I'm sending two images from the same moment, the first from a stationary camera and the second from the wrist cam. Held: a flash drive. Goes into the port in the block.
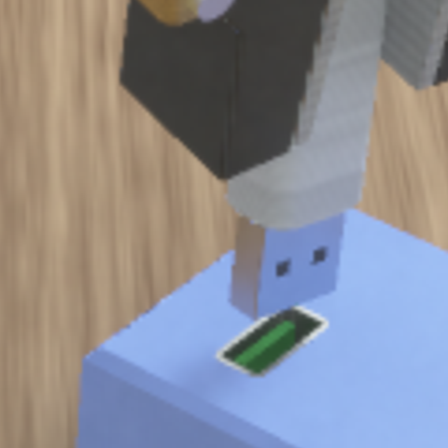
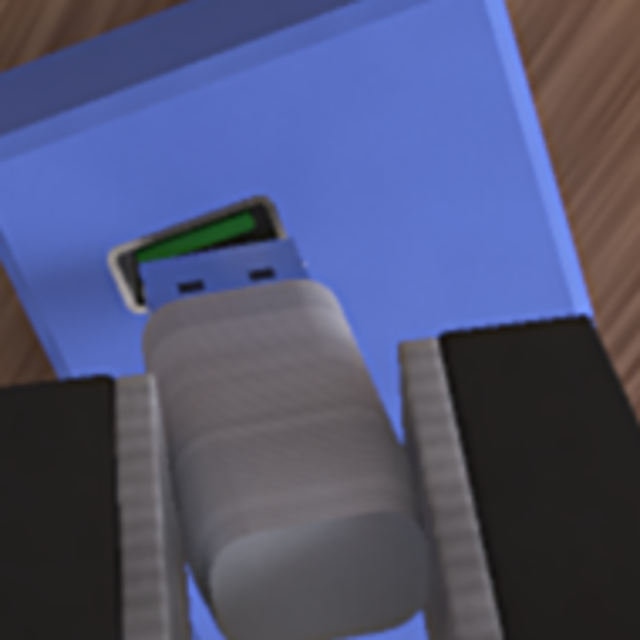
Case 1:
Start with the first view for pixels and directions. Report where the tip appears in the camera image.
(282, 298)

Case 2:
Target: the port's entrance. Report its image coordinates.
(272, 339)

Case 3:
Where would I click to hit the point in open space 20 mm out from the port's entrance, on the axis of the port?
(286, 186)

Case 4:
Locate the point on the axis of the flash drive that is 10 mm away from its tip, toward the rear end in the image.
(291, 217)

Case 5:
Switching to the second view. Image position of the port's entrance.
(199, 255)

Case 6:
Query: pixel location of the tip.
(219, 275)

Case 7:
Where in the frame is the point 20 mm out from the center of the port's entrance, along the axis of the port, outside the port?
(217, 386)

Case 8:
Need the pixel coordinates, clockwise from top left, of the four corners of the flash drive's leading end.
(138, 262), (293, 235), (299, 288), (146, 315)

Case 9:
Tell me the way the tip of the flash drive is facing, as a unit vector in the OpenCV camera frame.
[-0.14, -0.52, 0.84]

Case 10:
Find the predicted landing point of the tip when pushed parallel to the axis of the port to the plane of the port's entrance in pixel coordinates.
(215, 247)

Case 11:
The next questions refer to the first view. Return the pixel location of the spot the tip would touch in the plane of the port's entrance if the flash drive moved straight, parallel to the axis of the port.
(278, 333)

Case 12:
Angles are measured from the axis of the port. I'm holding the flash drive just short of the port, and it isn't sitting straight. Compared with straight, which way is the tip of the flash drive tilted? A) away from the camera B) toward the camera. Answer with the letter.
B

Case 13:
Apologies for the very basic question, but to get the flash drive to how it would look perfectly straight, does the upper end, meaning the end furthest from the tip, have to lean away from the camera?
No

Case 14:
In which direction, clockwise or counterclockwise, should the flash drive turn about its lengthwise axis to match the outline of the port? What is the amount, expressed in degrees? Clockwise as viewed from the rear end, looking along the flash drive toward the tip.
13° counterclockwise

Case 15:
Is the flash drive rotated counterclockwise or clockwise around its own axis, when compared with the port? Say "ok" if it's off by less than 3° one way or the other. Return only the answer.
Clockwise

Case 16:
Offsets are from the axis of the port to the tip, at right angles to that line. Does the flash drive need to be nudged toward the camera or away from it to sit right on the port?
Toward it

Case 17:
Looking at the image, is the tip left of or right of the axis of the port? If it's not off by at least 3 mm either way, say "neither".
neither

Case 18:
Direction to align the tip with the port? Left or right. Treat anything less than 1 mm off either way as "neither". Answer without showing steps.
neither
